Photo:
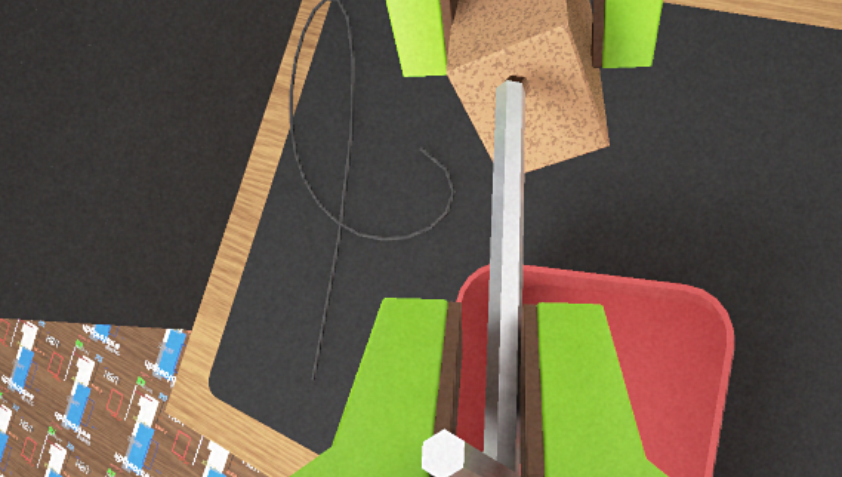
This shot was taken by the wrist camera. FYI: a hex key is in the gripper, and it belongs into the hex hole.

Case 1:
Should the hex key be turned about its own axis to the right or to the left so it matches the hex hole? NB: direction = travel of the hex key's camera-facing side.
left

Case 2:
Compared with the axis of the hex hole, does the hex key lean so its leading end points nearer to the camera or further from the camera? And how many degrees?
15° nearer

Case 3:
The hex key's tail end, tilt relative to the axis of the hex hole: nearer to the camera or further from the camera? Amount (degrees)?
15° further

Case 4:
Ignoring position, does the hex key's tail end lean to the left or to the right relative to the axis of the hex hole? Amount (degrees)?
1° left

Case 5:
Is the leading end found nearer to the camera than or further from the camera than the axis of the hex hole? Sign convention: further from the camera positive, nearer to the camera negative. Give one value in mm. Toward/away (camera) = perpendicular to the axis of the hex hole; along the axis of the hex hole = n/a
-2.8

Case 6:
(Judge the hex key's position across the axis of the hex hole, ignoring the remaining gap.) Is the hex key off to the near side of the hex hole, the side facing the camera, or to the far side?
near

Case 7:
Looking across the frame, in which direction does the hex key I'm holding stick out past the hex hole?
To the left.

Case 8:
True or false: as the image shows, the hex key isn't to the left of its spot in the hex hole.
False
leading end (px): (510, 89)
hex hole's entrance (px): (515, 88)
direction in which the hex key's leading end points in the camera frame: [0.04, -0.94, 0.35]
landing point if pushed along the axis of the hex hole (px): (511, 73)
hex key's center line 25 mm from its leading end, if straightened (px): (509, 190)
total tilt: 16°
